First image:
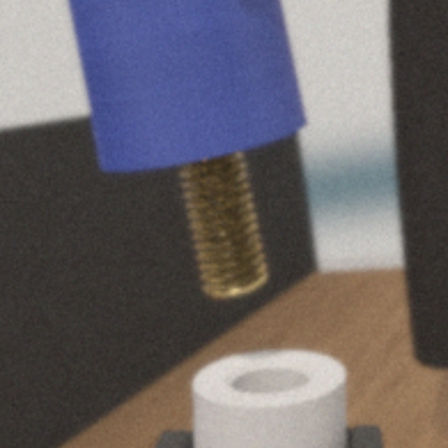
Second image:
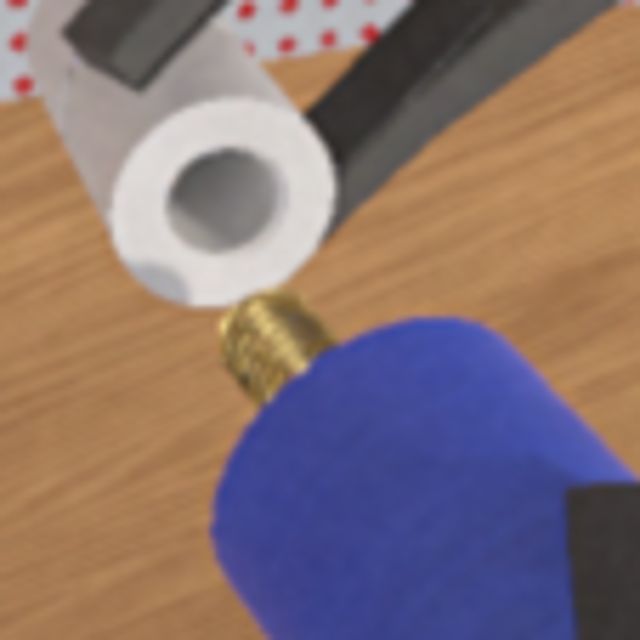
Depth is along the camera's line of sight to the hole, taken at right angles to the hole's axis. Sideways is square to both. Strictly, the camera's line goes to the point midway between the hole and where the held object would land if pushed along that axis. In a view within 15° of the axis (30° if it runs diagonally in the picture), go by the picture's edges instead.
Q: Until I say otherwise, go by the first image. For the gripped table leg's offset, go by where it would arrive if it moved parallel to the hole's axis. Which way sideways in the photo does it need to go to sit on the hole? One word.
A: right
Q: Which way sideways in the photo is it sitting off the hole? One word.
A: left
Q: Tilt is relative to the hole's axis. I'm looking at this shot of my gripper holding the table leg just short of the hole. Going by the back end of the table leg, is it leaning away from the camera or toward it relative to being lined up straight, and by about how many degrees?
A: Toward the camera, 3°
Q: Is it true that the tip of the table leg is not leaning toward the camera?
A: Yes
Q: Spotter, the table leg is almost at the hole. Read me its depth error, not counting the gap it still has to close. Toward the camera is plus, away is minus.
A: -5 mm
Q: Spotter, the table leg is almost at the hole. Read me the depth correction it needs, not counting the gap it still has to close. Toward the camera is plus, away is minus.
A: +5 mm
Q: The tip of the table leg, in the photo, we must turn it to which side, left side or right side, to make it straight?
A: left
